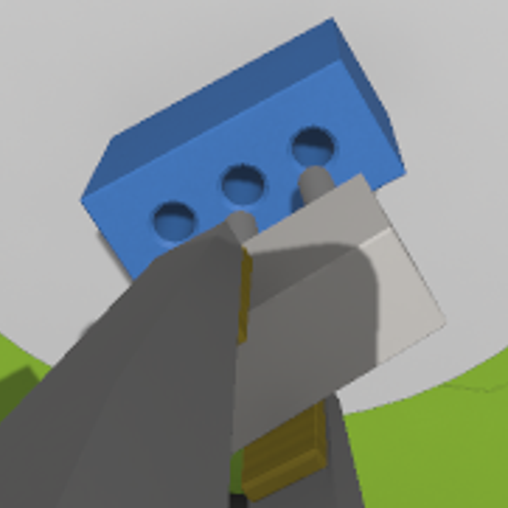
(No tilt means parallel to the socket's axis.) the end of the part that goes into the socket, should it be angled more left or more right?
right
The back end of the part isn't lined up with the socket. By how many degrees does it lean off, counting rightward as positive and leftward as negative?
+7°
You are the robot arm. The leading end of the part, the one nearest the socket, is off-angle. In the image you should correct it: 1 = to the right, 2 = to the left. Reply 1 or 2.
1
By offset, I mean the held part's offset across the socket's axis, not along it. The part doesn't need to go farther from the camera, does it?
No, it doesn't.
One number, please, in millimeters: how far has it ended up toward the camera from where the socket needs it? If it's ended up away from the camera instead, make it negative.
-0.9 mm
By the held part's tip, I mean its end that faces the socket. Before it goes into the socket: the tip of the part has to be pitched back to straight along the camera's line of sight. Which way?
Toward the lens
